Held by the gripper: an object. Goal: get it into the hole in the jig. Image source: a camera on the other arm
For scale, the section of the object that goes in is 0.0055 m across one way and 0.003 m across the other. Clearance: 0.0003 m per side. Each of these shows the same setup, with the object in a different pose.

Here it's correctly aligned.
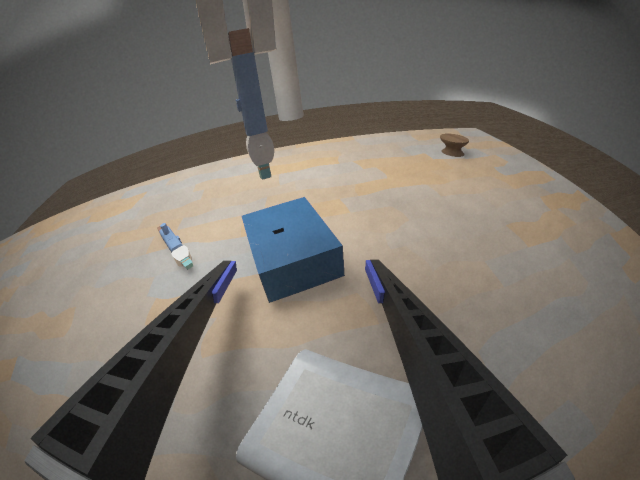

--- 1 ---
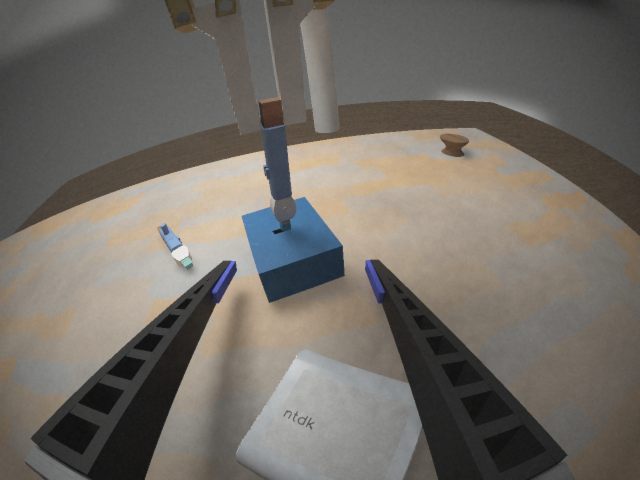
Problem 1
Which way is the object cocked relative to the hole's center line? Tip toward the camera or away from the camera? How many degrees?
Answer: 8° away
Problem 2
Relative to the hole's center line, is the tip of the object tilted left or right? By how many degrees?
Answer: 3° left
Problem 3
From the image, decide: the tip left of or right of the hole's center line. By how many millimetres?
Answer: 4.1 mm right
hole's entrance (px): (278,231)

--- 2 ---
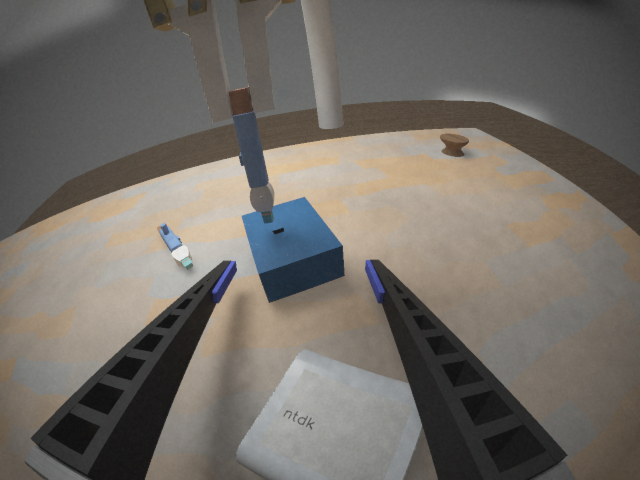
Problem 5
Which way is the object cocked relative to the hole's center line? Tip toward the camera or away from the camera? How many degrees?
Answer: 0°
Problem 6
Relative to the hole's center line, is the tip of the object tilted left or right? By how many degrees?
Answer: 0°
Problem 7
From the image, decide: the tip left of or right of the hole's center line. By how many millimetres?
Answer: 3.8 mm left
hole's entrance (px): (278,231)

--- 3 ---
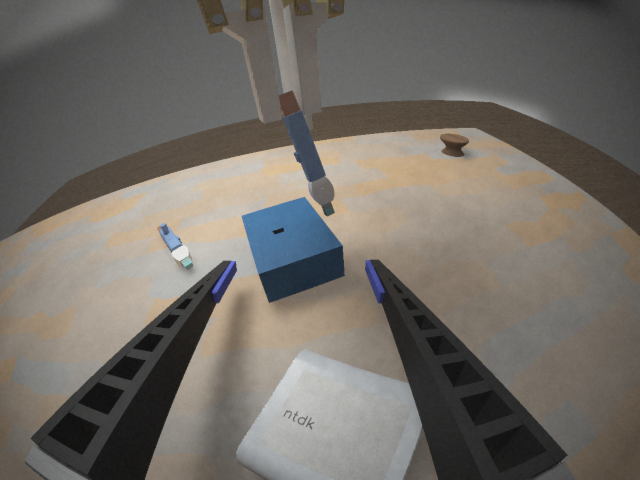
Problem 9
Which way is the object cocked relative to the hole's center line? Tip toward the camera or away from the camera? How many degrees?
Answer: 7° toward
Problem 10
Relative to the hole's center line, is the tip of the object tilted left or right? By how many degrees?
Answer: 13° right
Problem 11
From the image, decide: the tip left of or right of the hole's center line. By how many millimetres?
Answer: 28.1 mm right
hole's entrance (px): (278,231)

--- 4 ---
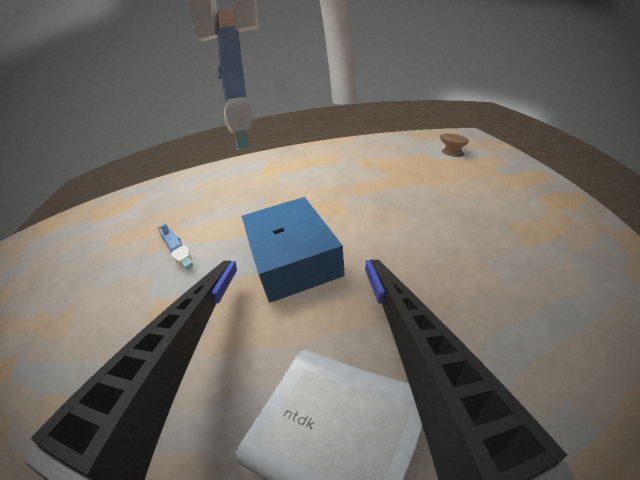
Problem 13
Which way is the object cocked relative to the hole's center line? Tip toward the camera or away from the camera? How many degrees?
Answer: 18° toward
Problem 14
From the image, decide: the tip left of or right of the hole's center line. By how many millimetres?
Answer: 7.1 mm left
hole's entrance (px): (278,231)

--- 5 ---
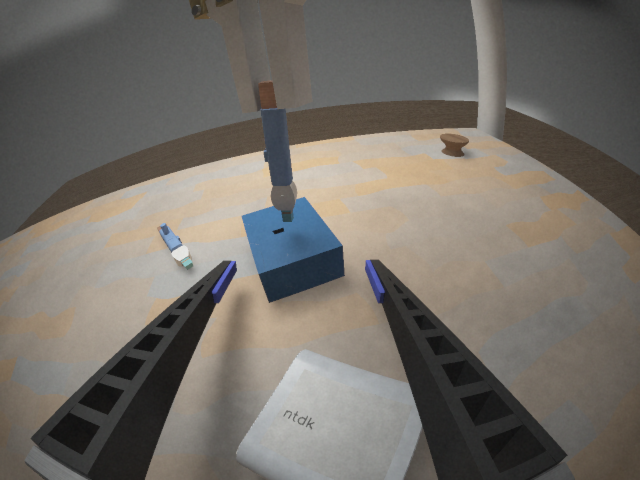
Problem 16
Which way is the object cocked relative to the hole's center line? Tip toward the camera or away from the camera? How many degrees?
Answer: 4° away
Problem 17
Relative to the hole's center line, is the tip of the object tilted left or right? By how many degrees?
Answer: 3° left
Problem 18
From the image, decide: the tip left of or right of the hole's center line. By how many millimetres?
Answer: 5.7 mm right
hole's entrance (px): (278,231)
